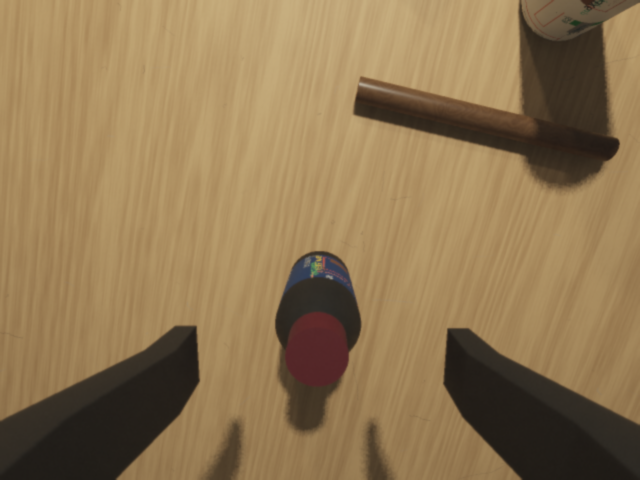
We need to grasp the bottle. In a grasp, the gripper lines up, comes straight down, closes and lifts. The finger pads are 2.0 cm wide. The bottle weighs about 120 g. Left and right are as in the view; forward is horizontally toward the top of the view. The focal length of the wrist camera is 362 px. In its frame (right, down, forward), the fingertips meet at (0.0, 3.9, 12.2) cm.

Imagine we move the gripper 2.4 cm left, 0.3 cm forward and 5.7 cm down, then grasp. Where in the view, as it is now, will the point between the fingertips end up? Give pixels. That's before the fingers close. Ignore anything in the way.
(273, 293)

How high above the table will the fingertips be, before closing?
9.4 cm

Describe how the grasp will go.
A finger catches its edge, and pushes it aside.

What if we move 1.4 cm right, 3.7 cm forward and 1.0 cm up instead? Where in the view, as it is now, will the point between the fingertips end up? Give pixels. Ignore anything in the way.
(368, 255)

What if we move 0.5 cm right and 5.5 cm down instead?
(333, 300)

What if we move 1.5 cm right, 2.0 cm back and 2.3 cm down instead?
(357, 372)
